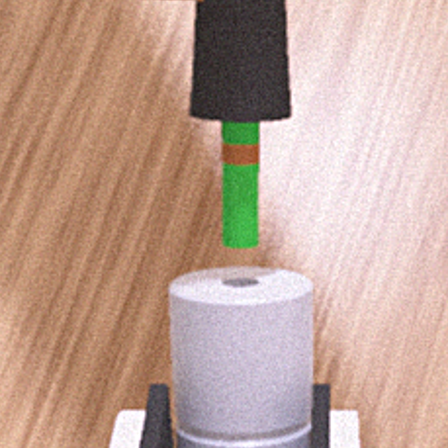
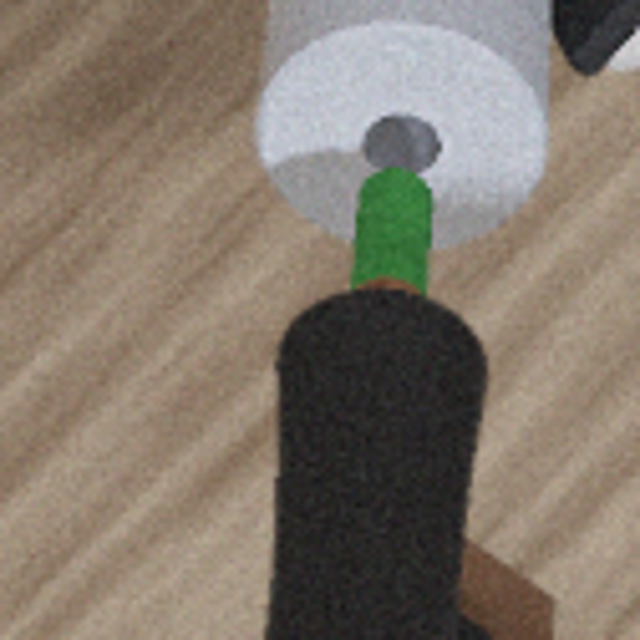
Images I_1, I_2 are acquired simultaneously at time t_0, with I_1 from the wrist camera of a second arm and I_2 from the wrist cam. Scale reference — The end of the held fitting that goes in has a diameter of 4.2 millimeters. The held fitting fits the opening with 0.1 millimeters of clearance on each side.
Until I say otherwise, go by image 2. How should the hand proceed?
It's lined up and straight, so slide it straight in.
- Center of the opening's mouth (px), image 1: (240, 282)
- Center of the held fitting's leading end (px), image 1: (240, 244)
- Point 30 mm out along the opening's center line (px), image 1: (233, 3)
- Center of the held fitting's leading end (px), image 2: (396, 196)
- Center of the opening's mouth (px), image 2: (401, 145)
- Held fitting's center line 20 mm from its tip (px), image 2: (376, 445)
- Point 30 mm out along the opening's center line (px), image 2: (376, 534)
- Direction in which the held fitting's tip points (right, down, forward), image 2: [0.02, -0.78, 0.63]
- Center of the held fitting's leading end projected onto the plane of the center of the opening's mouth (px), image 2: (399, 145)
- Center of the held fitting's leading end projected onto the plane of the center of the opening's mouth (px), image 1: (241, 282)
